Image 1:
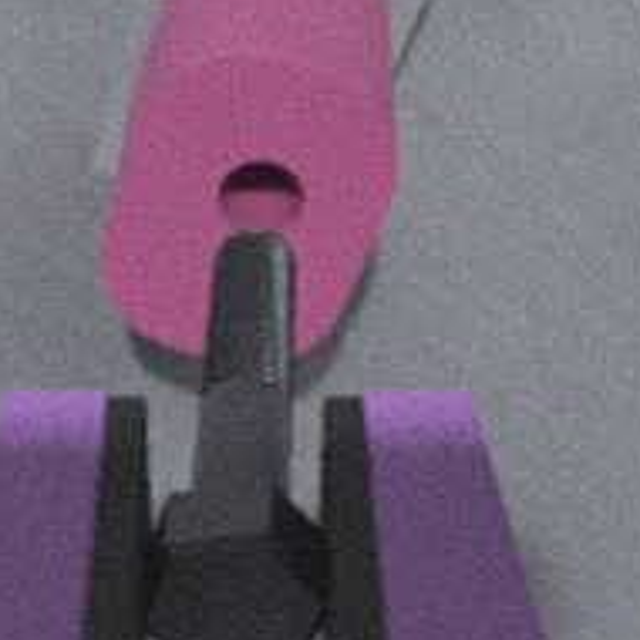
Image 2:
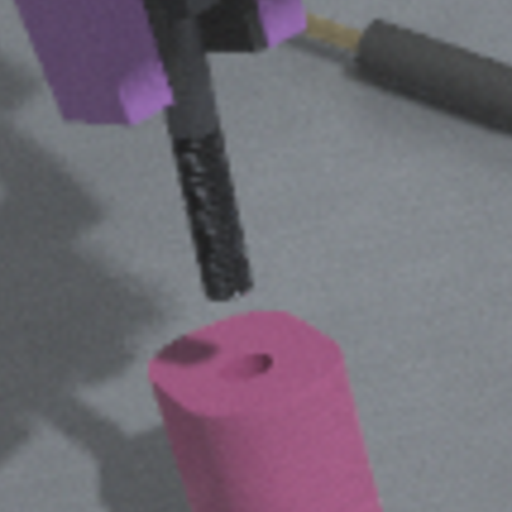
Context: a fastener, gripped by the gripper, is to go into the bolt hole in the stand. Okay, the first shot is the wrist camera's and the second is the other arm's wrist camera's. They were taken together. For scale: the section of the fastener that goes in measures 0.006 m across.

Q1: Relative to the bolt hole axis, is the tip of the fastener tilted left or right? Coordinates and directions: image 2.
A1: left
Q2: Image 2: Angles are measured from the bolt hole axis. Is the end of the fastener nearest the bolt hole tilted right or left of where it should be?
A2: left
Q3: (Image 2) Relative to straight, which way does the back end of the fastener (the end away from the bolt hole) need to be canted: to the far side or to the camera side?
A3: Far side
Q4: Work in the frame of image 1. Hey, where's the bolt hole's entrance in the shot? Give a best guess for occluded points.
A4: [261, 199]
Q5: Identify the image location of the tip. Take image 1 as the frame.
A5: [254, 263]
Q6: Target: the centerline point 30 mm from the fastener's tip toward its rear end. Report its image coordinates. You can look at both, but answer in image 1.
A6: [239, 507]
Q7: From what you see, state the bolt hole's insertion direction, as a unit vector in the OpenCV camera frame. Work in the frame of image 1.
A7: [0.05, -0.64, 0.77]
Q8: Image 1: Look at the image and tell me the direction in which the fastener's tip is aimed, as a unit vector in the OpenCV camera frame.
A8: [0.04, -0.56, 0.82]
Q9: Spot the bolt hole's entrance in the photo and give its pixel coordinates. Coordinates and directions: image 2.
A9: [245, 367]
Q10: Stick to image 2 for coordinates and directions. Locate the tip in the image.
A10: [228, 289]
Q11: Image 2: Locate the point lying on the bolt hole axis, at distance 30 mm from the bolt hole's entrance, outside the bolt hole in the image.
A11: [180, 132]
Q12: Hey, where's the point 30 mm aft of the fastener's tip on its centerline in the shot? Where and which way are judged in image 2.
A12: [178, 47]
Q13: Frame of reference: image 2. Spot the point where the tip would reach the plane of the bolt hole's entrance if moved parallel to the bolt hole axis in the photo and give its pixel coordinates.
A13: [250, 367]
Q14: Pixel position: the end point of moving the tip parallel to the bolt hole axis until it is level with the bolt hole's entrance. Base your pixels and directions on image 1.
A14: [259, 190]
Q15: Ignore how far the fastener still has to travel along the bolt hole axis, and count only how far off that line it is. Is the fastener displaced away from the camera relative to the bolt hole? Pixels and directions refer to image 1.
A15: No
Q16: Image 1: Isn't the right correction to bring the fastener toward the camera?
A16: No
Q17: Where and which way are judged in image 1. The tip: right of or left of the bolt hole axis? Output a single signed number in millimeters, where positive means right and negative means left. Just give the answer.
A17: -0.2
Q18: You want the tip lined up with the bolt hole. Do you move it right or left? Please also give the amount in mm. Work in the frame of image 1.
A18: right, 0.2 mm
